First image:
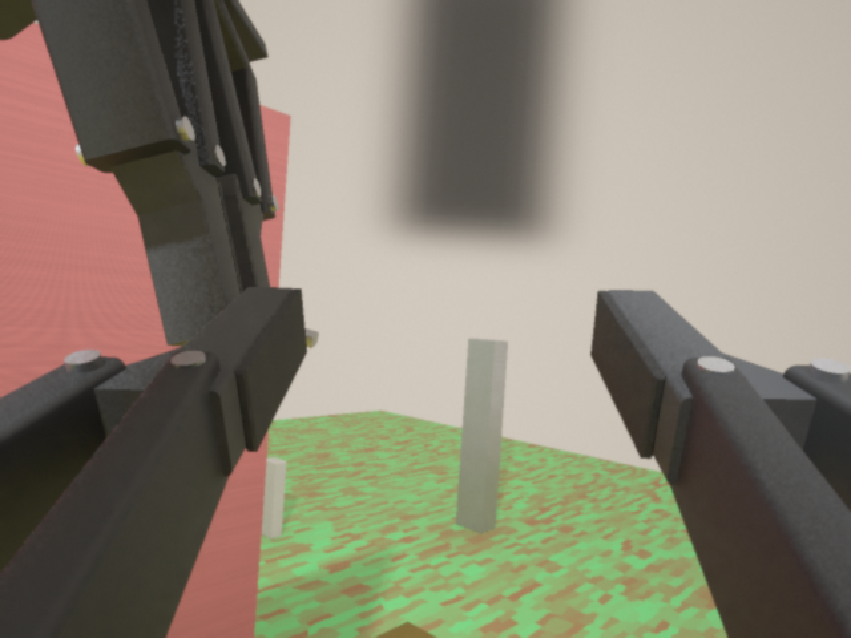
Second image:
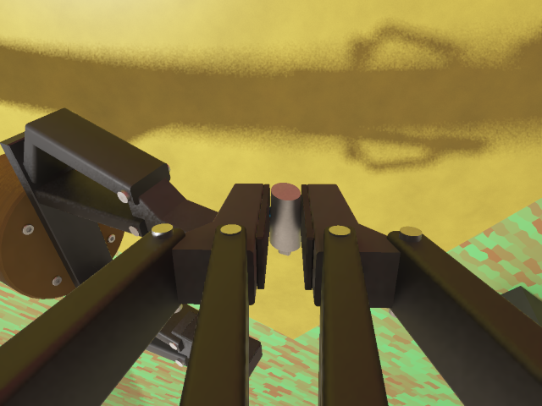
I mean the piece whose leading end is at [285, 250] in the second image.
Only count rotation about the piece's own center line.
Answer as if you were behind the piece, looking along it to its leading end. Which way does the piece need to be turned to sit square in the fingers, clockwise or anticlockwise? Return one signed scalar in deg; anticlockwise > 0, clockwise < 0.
17.4
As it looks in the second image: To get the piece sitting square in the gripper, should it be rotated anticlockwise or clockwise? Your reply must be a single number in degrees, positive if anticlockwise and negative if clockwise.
17.4
